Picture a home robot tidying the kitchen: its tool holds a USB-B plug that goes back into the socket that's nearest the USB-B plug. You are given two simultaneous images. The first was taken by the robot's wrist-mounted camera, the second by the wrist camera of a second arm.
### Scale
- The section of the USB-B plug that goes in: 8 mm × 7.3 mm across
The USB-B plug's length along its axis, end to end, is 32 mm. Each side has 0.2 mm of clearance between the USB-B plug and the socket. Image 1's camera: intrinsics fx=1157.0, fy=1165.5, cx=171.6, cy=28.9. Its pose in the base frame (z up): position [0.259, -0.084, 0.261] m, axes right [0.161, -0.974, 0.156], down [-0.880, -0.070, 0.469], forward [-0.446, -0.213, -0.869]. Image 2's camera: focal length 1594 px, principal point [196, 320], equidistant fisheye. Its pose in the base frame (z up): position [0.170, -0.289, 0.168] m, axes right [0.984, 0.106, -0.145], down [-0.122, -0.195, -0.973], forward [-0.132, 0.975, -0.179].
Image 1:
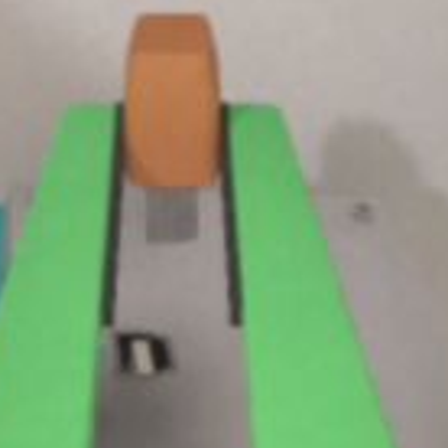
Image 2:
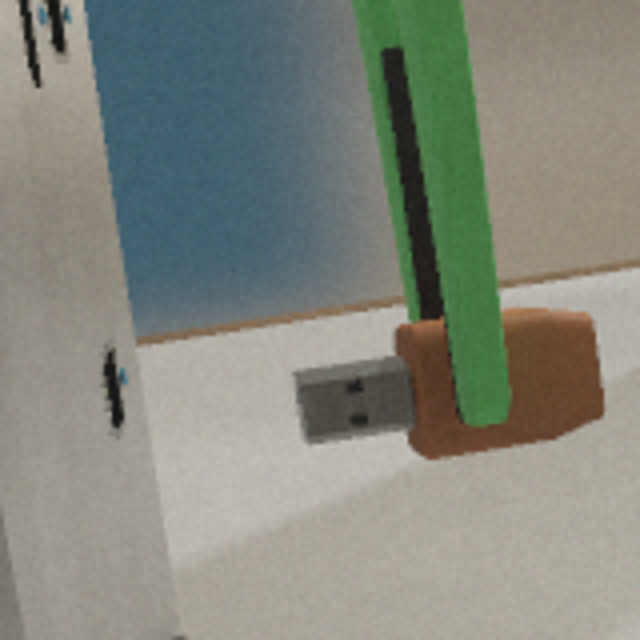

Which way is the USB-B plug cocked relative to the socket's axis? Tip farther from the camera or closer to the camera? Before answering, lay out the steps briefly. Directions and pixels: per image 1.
If it were straight, the USB-B plug would be seen about 54° from end-on
It's seen about 52° from end-on
Its tail end leans 54 - 52 = 2° closer to the camera, so its tip points farther from the camera
So: farther
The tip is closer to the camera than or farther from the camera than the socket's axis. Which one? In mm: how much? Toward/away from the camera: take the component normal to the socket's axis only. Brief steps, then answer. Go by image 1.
Image 1: tip at [172, 228], socket at [143, 353]
Image 2: tip at [300, 409], socket at [112, 391]
Let g be the gap along the axis, d the offset away from image 1's camera, and s the offset to the right in image 1
s ≈ 0.5 mm
In image 1 it looks 18.1 mm out along the axis: 0.74 g + 0.67 d = 18.1
In image 2 it looks 4.3 mm across the axis (down is positive): 1.0 d - 0.06 s = 4.3
Solving: g = 20.5 mm, d = 4.3 mm
So: 4.3 mm farther
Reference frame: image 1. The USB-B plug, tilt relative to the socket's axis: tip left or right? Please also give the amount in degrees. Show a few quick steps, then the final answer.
Tip at [172, 228]
30 mm back along its center line: [172, 48]
If it were straight, that would be at [207, 49]
The difference has a component of 34.9 px left
At about 7.38 px/mm, that's 34.9 / 7.38 = 4.7 mm
Its tail end leans asin(4.7 / 30) = 9° that way, so its tip points right
So: 9° right
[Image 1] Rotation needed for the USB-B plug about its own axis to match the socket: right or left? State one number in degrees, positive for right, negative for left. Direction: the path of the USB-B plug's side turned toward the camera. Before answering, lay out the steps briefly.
Across its tip, its midline runs from [147, 228] to [196, 228]
Matched to the socket, that would run from [147, 230] to [196, 225]
So it's rolled about 9° left
So: 9
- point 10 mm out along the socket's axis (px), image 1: [153, 301]
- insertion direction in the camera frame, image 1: [-0.16, 0.88, 0.45]
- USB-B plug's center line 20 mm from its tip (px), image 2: [479, 381]
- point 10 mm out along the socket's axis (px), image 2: [201, 380]
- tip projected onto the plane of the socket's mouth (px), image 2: [116, 430]
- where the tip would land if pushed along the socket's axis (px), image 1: [150, 334]
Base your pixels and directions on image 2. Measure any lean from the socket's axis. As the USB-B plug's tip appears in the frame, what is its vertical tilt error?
Tip tilted down
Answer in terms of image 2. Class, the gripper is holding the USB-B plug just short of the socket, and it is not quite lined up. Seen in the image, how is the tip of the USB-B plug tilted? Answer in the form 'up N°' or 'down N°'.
down 2°
